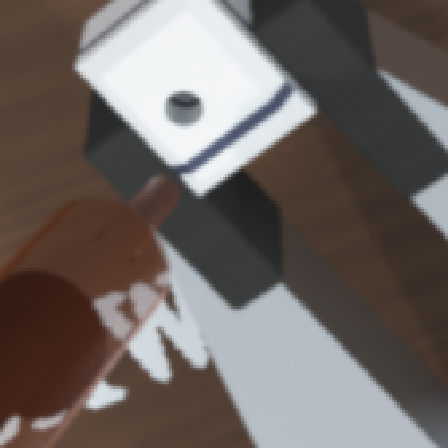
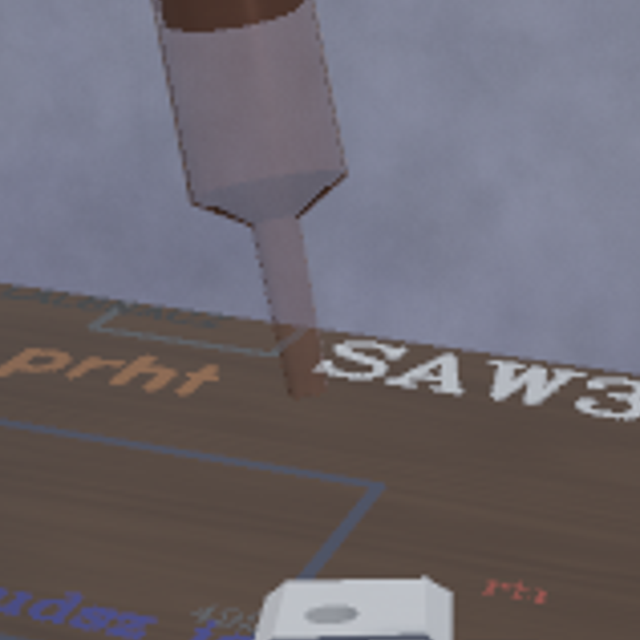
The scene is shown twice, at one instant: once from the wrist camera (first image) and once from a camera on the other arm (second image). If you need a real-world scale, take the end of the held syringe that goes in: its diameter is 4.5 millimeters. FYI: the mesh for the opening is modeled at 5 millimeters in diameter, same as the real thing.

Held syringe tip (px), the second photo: [309, 395]
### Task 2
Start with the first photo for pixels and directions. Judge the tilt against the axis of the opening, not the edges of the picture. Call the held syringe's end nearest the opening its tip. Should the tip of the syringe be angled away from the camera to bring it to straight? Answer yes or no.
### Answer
no
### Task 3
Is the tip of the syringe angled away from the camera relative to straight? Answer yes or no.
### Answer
yes
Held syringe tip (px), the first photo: [164, 190]
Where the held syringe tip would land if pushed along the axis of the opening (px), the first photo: [174, 112]
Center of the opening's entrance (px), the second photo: [331, 614]
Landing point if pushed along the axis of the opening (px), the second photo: [318, 613]
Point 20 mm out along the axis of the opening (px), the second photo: [322, 402]
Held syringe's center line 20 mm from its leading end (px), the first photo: [100, 265]
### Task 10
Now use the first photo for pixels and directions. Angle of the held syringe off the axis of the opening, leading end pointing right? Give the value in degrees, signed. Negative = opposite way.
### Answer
+16
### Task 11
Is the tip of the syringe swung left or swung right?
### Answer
It's swung right.
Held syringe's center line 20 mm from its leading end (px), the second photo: [266, 176]
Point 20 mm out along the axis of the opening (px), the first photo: [174, 185]
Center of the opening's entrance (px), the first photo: [183, 108]
